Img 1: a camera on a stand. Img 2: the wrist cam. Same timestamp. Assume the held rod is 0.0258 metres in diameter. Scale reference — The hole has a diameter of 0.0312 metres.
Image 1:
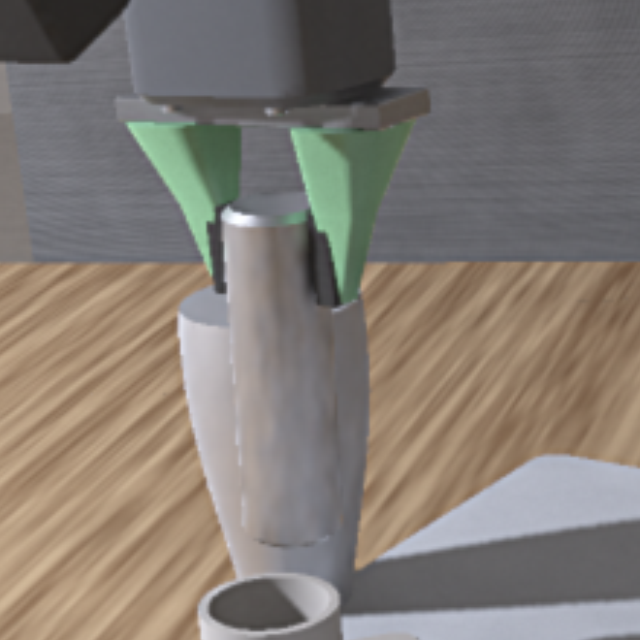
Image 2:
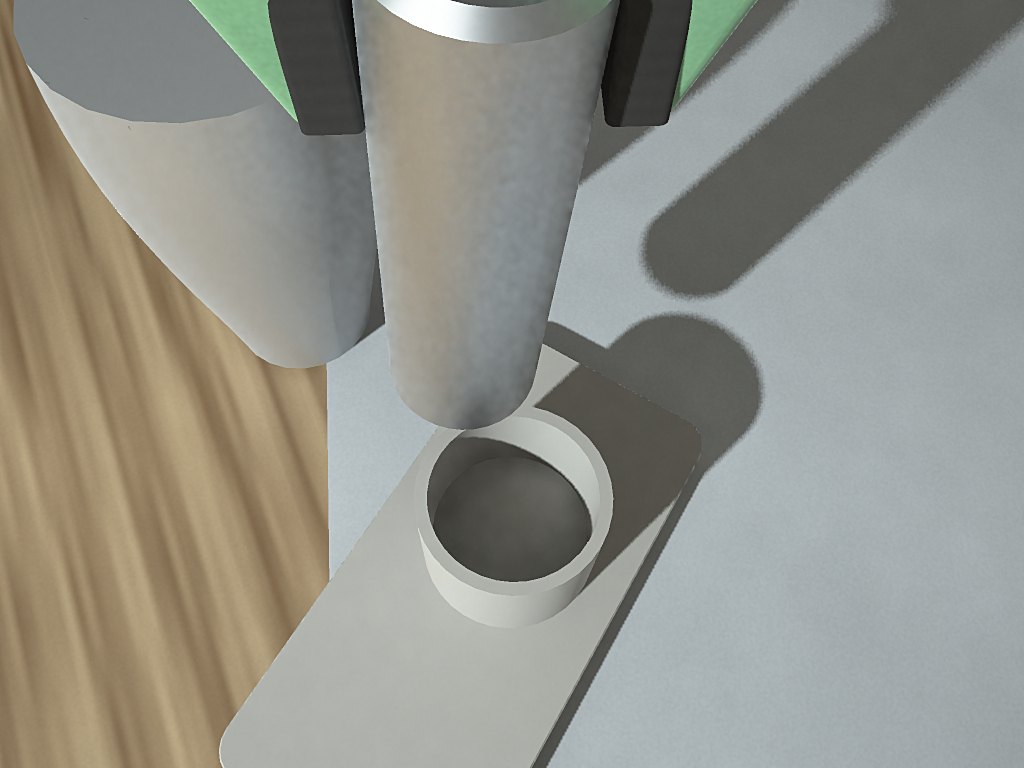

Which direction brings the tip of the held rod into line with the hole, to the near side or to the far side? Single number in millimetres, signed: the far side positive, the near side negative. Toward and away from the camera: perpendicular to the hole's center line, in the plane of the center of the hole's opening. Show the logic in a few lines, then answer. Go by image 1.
Image 1: tip at (293, 529), hole at (268, 603)
Image 2: tip at (463, 367), hole at (513, 495)
Let g be the gap along the axis, d the offset away from image 1's camera, and s the offset to the right in image 1
s ≈ 8.2 mm
In image 1 it looks 18.5 mm out along the axis: 0.9 g + 0.43 d = 18.5
In image 2 it looks -11.1 mm across the axis (right is positive): -0.78 d + 0.62 s = -11.1
Solving: g = 10.6 mm, d = 20.7 mm
So: -20.7

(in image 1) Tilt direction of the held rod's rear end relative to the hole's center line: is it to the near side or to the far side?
Near side

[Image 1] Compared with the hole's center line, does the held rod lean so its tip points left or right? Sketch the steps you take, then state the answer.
Tip at (293, 529)
50 mm back along its center line: (282, 350)
If it were straight, that would be at (276, 348)
The difference has a component of 6.4 px right
At about 4.01 px/mm, that's 6.4 / 4.01 = 1.6 mm
Its rear end leans asin(1.6 / 50) = 2° that way, so its tip points left
So: Left
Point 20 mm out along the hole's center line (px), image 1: (261, 531)
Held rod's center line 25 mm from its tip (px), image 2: (467, 293)
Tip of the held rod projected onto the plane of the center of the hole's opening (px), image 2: (464, 393)
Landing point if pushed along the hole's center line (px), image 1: (296, 566)

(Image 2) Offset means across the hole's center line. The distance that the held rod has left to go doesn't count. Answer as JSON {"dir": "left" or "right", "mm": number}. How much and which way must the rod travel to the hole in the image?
{"dir": "right", "mm": 9.4}
